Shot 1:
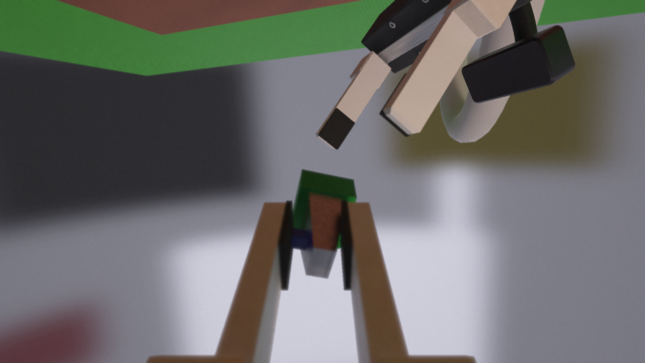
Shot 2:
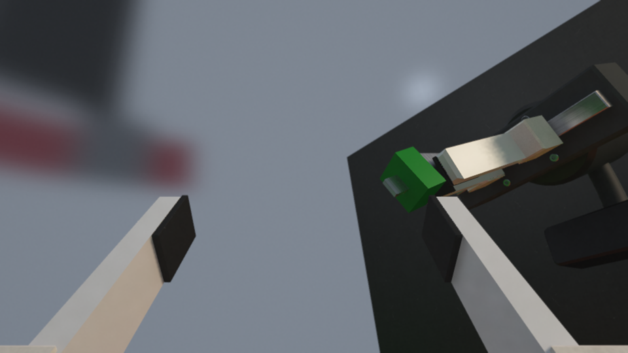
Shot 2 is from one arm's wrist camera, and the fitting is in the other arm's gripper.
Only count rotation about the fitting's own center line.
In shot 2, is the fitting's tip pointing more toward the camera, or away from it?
Toward

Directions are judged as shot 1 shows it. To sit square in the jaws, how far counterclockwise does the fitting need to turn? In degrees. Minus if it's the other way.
+13
